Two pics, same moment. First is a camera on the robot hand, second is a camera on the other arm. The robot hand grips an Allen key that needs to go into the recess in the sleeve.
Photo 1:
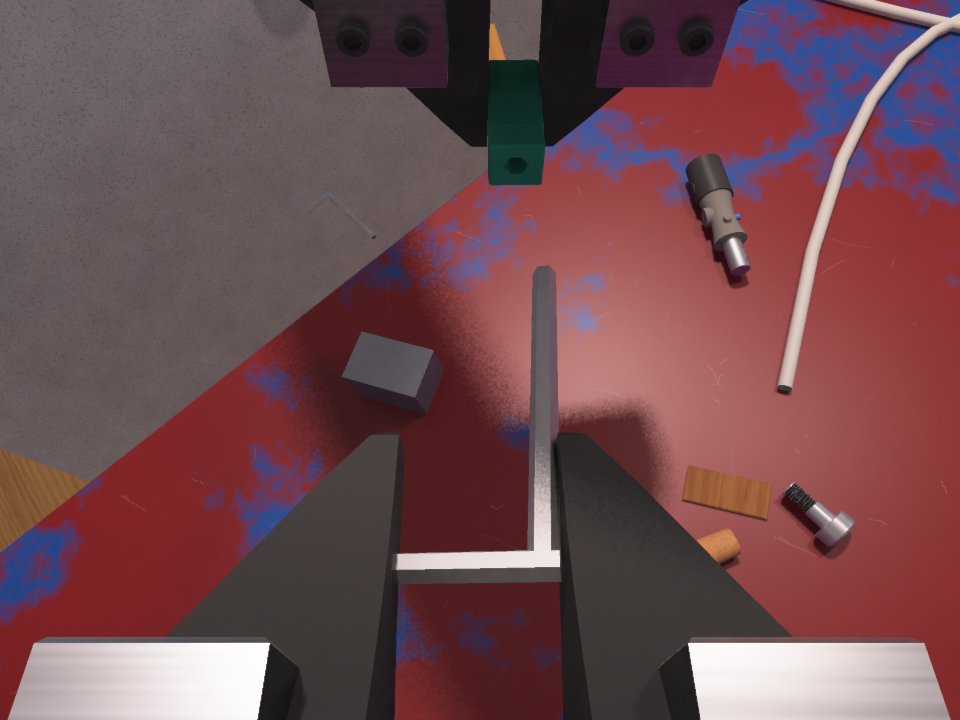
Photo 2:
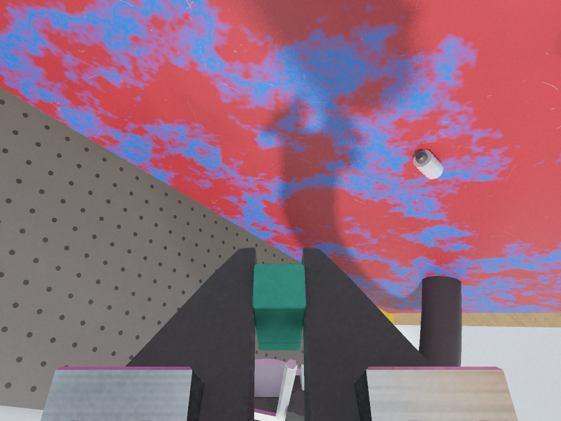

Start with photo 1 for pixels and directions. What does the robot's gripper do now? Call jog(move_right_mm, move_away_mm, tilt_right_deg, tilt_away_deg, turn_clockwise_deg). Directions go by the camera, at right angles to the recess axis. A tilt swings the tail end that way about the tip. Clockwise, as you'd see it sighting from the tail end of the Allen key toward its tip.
jog(-3.4, 0.4, 3, 9, 10)
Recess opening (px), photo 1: [516, 167]
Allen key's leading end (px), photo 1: [544, 272]
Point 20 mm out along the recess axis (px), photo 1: [520, 256]
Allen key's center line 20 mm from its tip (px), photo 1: [544, 376]
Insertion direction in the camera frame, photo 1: [0.00, -0.83, 0.56]
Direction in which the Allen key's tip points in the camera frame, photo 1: [0.07, -0.73, 0.68]
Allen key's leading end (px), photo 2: [291, 364]
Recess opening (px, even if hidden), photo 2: [279, 331]
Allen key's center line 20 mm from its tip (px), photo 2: [285, 392]
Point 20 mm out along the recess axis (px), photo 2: [279, 357]
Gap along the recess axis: 23.8 mm
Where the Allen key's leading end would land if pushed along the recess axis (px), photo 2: [294, 334]
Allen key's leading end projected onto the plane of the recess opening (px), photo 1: [536, 163]
